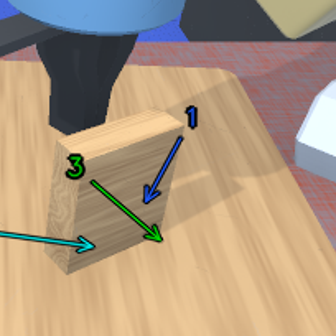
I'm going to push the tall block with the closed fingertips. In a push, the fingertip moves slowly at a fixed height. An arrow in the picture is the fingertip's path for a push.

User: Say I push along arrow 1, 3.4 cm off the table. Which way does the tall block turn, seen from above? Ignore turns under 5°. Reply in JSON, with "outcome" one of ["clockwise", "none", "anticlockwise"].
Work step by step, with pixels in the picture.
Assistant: The push goes from (180, 138) to (146, 201).
In the picture, it goes mostly down.
The center of mass is at (111, 190).
The push's line passes right of the center of mass.
Pushing down, right of the center of mass, turns it clockwise.
Answer: {"outcome": "clockwise"}
